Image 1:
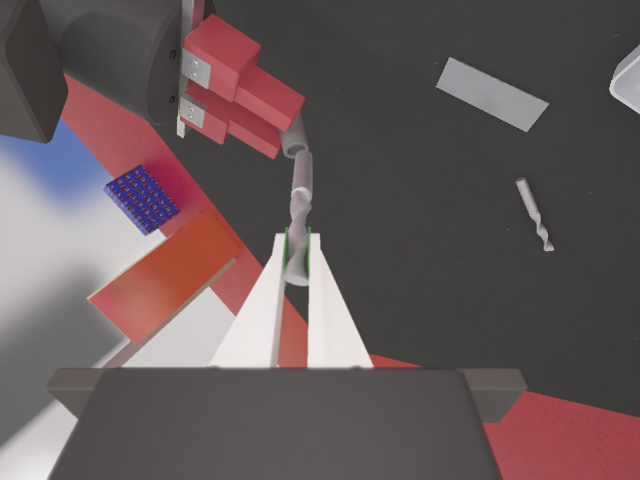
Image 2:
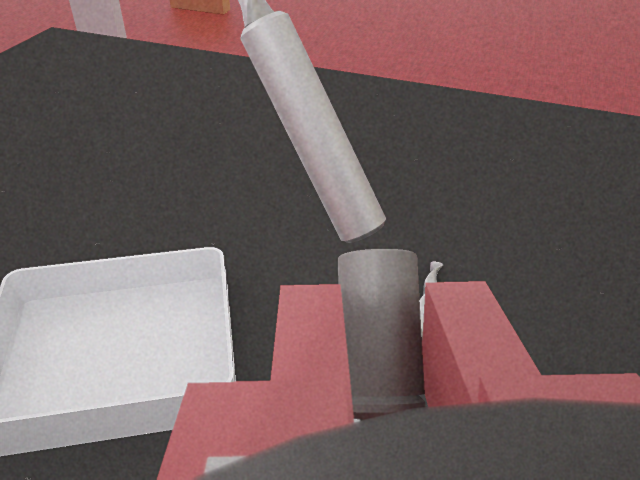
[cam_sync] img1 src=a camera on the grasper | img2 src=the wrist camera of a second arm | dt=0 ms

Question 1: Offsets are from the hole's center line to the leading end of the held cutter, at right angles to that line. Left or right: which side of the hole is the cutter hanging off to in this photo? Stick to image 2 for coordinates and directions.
left

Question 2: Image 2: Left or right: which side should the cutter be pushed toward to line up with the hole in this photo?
right

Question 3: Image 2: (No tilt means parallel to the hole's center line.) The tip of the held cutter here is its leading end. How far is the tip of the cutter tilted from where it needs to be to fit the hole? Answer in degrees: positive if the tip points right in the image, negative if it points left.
+23°

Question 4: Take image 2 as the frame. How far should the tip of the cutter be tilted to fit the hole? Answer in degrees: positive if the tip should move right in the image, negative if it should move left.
-23°

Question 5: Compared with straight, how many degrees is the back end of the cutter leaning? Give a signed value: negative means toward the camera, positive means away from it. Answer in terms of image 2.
-26°

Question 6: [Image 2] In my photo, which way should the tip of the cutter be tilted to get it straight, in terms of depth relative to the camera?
Toward the camera

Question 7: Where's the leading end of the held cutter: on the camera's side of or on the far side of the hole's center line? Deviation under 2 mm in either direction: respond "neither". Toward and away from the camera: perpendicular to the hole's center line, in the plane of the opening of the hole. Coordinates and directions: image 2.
far side

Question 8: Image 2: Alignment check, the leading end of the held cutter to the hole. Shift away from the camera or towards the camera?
towards
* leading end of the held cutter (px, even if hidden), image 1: [304, 157]
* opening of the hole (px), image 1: [296, 151]
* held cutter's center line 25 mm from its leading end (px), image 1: [303, 175]
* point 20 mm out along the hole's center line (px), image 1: [302, 178]
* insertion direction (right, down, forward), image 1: [-0.20, -0.93, 0.30]
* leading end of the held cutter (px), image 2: [365, 233]
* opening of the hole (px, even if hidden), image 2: [377, 255]
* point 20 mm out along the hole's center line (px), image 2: [373, 167]
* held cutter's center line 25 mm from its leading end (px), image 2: [315, 130]
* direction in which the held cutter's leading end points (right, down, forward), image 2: [0.44, 0.88, 0.18]
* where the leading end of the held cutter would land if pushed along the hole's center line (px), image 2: [366, 258]
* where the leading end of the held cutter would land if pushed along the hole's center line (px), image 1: [302, 149]

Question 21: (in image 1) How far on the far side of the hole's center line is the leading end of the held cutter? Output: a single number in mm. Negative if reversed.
-0.3

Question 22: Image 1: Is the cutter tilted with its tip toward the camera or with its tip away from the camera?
It's tilted 34° with its tip away from the camera.
